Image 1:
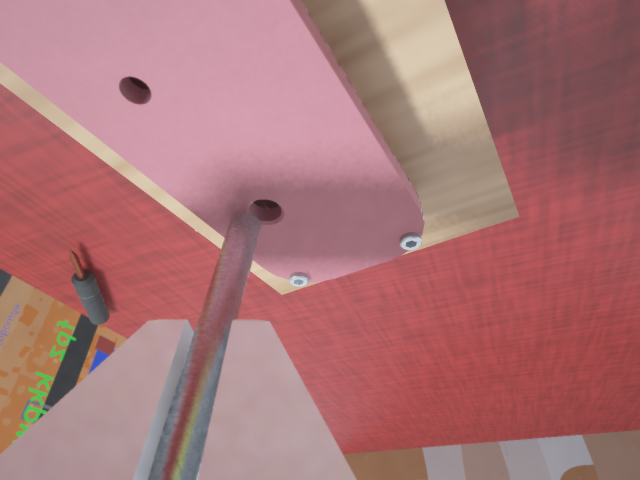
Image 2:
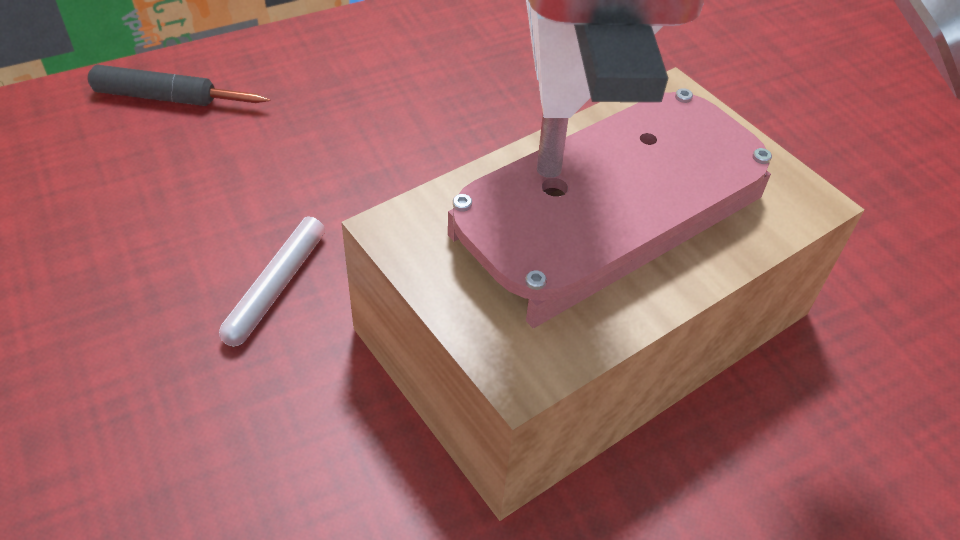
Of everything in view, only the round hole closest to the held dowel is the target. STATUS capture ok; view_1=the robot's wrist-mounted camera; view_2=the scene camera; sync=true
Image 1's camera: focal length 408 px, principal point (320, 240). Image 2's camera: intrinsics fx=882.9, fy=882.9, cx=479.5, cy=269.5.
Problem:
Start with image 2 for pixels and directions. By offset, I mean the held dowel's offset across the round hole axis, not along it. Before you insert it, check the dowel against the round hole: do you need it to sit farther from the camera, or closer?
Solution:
Closer

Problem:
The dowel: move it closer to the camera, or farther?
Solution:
Closer

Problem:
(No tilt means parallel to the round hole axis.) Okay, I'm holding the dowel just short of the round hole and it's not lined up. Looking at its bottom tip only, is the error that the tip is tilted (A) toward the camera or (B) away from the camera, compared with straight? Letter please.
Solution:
A

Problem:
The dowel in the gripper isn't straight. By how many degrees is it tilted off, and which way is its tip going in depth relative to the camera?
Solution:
5.7°, tip toward the camera

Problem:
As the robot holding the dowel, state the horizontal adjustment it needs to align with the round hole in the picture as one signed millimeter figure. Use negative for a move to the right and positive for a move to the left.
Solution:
-2.2 mm

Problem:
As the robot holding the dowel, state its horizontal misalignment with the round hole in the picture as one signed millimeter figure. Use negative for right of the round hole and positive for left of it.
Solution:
+2.2 mm

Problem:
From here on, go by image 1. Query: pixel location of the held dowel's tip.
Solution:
(246, 223)

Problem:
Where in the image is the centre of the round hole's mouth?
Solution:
(265, 212)

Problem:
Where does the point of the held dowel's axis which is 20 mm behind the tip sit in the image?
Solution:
(222, 304)

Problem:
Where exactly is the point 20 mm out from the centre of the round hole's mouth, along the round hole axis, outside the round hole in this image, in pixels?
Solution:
(255, 293)

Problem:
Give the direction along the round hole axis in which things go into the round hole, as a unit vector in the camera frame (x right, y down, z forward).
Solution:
[0.00, -0.78, 0.62]

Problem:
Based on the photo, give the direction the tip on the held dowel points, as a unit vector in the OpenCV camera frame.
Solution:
[0.10, -0.78, 0.62]

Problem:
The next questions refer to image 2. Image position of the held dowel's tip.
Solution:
(549, 169)

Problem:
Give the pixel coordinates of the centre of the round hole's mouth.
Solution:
(555, 185)

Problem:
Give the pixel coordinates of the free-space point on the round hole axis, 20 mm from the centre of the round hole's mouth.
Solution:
(563, 128)

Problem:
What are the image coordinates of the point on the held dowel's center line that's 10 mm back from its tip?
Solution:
(552, 139)

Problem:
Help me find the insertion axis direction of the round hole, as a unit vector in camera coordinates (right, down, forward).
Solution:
[-0.04, 0.64, 0.77]

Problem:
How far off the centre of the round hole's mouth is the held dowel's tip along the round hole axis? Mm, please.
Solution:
1.8 mm

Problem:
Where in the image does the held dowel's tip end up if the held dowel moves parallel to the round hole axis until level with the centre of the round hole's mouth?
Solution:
(548, 174)

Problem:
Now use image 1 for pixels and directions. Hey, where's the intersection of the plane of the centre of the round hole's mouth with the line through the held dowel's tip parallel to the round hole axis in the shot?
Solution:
(247, 216)

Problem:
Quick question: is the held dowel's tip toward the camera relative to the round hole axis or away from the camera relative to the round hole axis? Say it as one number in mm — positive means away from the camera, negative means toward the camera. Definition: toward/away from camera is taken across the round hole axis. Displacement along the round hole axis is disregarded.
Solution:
2.2

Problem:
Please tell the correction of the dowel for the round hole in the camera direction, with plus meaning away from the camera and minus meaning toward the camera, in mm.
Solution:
-2.2 mm
